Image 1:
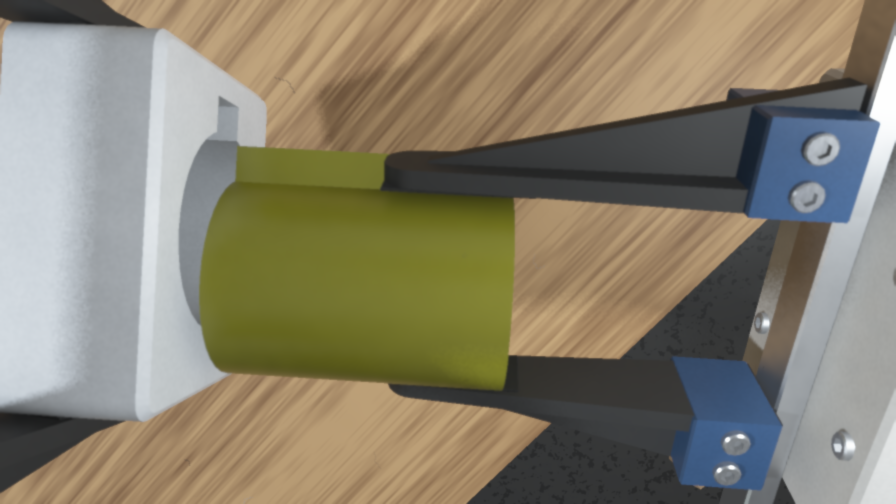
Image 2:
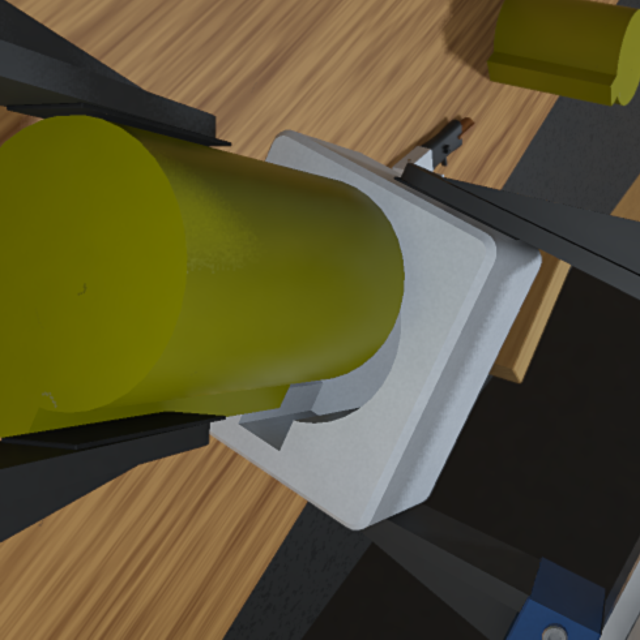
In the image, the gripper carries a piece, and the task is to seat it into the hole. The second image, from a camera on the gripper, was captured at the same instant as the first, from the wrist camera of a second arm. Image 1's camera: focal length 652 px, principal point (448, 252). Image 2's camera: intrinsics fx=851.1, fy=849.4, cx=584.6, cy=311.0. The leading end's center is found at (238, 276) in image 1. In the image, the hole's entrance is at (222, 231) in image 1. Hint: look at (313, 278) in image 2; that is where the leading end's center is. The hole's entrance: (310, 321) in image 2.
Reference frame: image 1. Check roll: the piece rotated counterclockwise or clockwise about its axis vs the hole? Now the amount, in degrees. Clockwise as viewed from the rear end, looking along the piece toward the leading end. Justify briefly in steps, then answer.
Across its leading end, its midline runs from (232, 386) to (245, 165)
Matched to the hole, that would run from (232, 386) to (244, 164)
So it's rolled about 1° clockwise
Answer: 1° clockwise
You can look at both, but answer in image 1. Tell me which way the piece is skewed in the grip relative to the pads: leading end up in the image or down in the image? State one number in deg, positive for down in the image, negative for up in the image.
-1
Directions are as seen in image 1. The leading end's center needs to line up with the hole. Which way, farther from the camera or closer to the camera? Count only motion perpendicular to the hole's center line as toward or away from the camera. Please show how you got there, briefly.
Image 1: leading end at (238, 276), hole at (222, 231)
Image 2: leading end at (313, 278), hole at (310, 321)
Let g be the gap along the axis, d the offset away from image 1's camera, and s the offset downward in image 1
s ≈ 8.7 mm
In image 1 it looks 3.5 mm out along the axis: 0.93 g + 0.35 d - 0.01 s = 3.5
In image 2 it looks -8.2 mm across the axis (down is positive): -0.51 d - 0.86 s = -8.2
Solving: g = 3.3 mm, d = 1.4 mm
Answer: Closer
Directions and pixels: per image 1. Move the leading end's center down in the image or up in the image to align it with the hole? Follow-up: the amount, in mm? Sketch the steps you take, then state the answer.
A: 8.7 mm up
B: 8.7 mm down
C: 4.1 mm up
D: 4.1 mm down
Leading end at (238, 276), hole at (222, 231)
Gap along the axis ≈ 3.4 mm
Pushed straight in, it lands at (222, 275)
Its miss has a component of 43.3 px down in the image
Scale that way ≈ 4.95 px/mm
Offset = 43.3 / 4.95 = 8.7 mm
Answer: A
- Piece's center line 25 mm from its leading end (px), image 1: (361, 283)
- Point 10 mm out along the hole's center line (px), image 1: (271, 234)
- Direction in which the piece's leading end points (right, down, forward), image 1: [-1.00, -0.06, 0.03]
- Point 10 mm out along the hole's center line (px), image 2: (277, 322)
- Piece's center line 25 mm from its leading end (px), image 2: (222, 273)
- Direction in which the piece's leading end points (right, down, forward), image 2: [0.29, 0.00, 0.96]
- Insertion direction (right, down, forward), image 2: [0.29, 0.00, 0.96]
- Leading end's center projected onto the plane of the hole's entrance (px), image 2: (324, 279)
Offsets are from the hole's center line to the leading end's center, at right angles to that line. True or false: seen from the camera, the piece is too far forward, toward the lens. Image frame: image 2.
True
